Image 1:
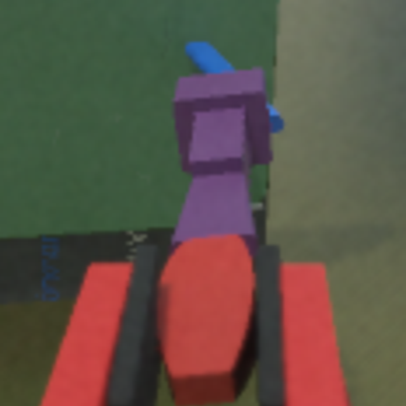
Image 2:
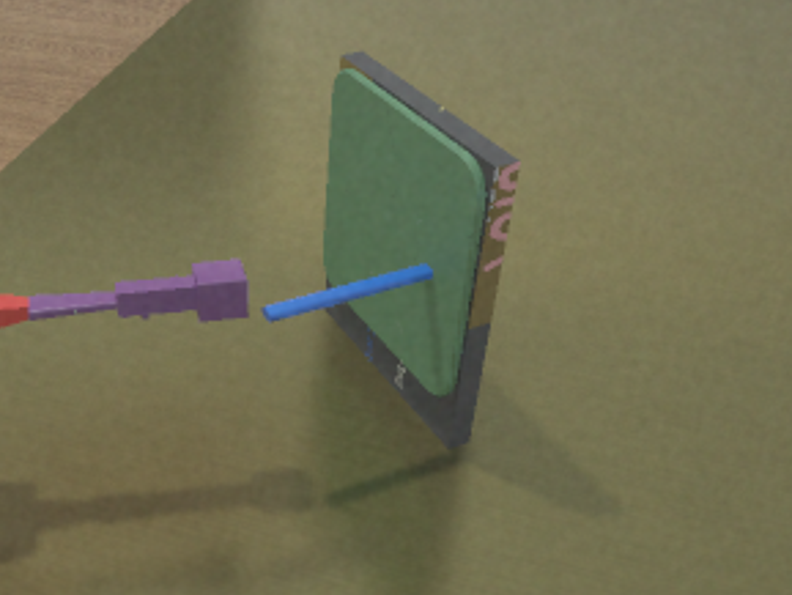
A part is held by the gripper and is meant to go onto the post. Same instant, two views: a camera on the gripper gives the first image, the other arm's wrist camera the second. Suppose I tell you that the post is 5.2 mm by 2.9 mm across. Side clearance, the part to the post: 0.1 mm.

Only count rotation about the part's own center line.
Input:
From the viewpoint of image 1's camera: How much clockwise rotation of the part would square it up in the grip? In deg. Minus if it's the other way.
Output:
6.6
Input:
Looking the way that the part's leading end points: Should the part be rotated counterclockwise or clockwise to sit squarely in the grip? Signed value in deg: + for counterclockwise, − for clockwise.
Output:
-6.6
